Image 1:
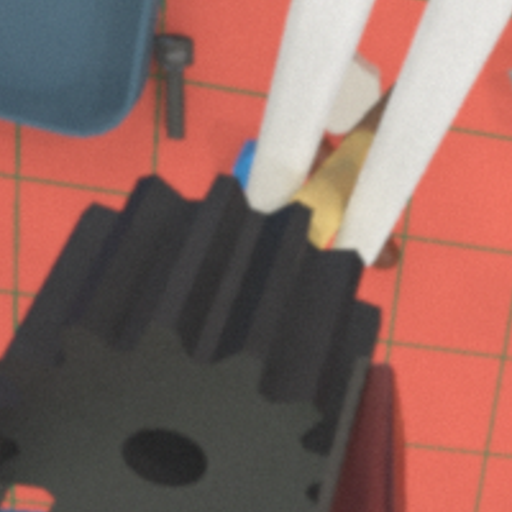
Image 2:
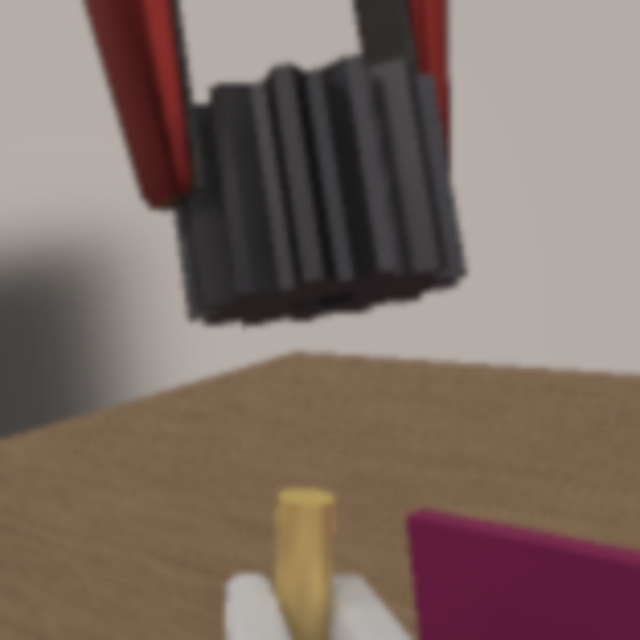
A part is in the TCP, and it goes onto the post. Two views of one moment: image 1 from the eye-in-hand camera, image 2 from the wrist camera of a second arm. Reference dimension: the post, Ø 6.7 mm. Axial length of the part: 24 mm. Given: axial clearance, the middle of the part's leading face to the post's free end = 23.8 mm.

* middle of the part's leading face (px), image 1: (226, 301)
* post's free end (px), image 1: (293, 239)
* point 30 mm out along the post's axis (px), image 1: (223, 323)
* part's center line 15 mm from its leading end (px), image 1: (189, 395)
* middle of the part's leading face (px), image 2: (324, 301)
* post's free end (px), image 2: (306, 496)
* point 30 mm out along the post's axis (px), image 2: (315, 248)
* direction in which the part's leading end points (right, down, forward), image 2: [0.12, 0.98, -0.15]
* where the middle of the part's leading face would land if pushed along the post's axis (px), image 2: (316, 495)
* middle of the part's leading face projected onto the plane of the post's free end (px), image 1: (281, 238)
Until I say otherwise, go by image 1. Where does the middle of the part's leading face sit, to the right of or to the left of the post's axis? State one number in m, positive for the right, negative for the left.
-0.0014
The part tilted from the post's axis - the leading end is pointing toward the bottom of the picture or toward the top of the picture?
up
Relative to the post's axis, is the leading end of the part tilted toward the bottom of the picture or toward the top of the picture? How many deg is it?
19 deg up
